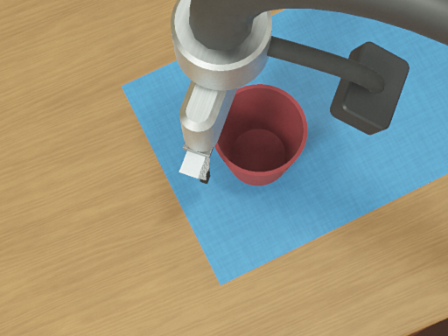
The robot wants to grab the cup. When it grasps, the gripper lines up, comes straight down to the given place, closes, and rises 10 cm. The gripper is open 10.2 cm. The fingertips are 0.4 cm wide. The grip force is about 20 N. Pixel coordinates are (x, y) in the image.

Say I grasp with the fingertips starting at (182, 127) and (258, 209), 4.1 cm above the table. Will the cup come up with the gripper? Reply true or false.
false
